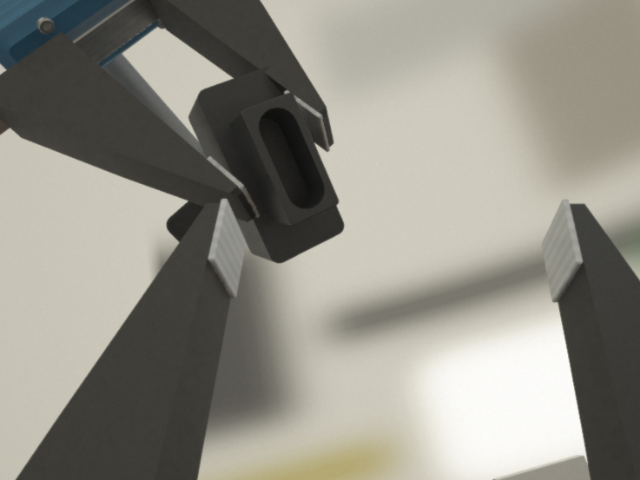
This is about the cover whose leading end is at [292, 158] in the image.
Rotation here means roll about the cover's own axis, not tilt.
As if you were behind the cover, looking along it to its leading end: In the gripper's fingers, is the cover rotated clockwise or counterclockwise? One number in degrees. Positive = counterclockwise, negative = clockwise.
18
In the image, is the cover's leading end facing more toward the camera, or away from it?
Toward
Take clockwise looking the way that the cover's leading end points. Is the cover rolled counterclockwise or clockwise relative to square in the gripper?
Counterclockwise
